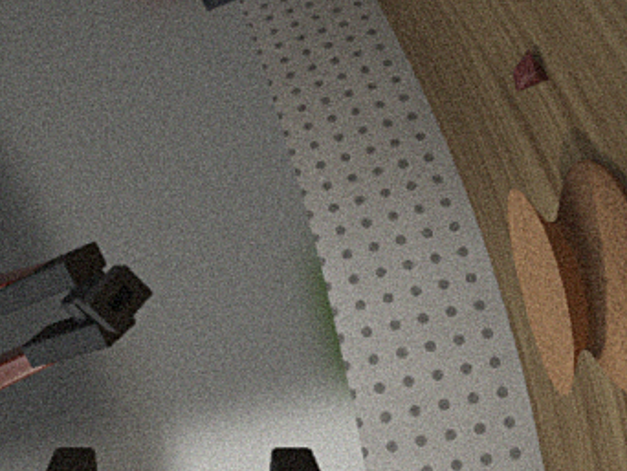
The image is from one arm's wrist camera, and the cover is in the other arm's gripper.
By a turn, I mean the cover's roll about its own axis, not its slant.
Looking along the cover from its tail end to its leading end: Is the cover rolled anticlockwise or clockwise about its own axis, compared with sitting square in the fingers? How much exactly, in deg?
Clockwise, 19 deg
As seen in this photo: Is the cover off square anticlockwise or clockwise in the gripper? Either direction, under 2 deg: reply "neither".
Anticlockwise
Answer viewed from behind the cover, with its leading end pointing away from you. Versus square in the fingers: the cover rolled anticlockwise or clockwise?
Clockwise
